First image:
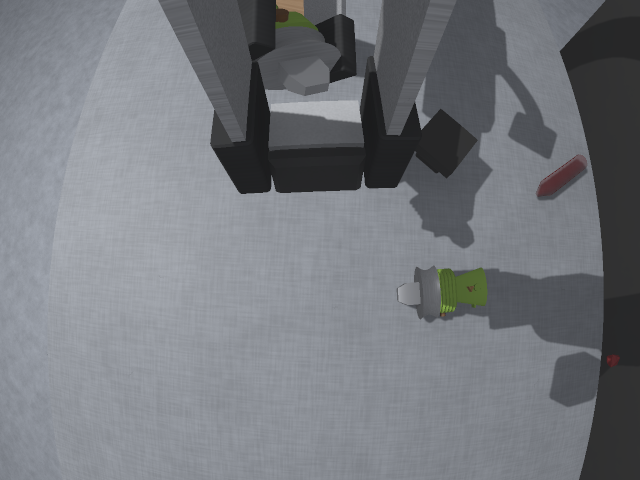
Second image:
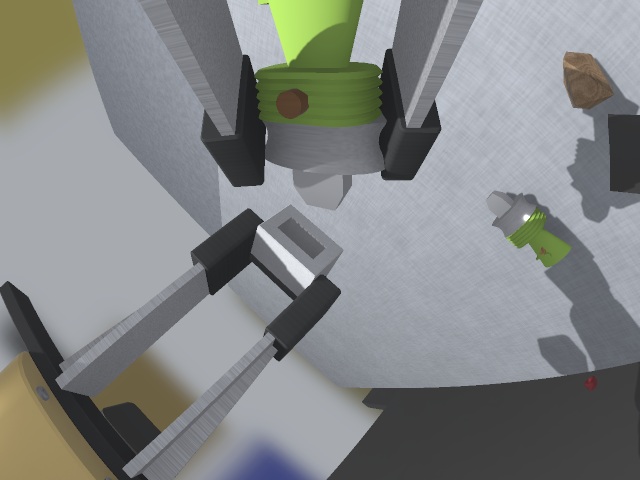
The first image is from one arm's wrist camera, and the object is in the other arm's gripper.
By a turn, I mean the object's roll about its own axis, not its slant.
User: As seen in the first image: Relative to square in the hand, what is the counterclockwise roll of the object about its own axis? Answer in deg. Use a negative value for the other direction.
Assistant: 27

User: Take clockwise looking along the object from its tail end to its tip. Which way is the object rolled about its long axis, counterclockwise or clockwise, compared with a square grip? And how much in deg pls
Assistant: 27° clockwise
